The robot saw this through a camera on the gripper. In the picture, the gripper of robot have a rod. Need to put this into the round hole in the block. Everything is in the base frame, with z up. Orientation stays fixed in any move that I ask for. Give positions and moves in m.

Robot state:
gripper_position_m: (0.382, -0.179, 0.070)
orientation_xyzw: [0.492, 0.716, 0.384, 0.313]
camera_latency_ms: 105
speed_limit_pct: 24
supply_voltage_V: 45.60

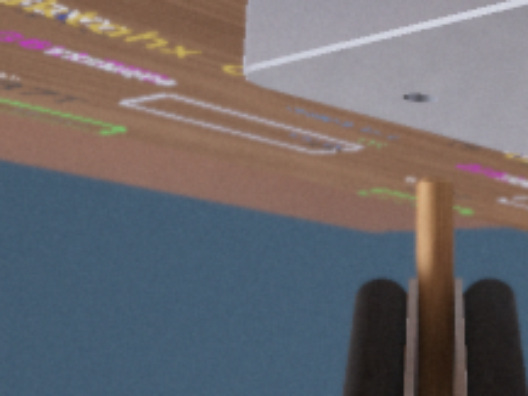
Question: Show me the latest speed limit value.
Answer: 24%
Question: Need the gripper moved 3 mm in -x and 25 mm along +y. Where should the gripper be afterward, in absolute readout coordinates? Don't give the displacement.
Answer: (0.379, -0.154, 0.070)
